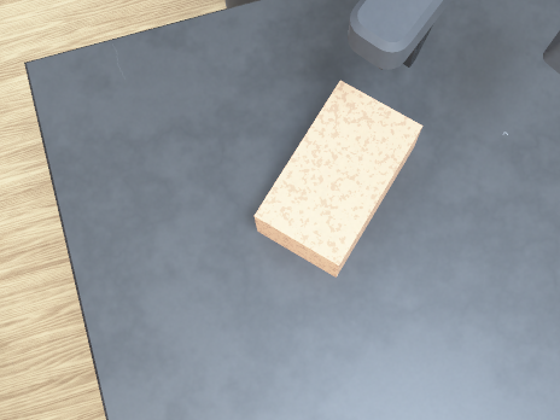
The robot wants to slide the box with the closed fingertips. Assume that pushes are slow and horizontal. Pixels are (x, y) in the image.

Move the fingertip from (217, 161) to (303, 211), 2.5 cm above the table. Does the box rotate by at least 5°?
Yes
